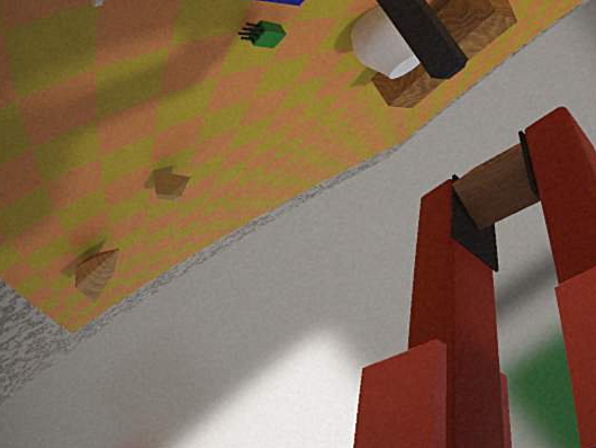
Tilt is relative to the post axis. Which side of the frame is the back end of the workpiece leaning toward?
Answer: Left
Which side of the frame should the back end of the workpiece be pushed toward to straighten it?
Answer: Right
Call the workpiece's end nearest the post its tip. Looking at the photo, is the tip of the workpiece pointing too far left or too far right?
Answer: It's pointing too far right.
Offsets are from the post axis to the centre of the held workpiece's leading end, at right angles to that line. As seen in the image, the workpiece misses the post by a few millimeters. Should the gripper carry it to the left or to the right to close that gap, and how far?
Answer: To the right, 4.3 mm
